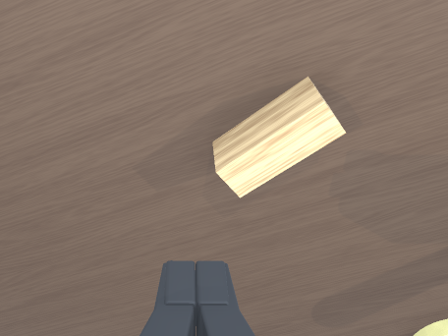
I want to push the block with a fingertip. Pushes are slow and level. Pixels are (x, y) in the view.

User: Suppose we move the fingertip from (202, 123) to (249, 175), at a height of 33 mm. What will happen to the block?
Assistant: It slides, and turns counterclockwise by about 40° (seen from above).
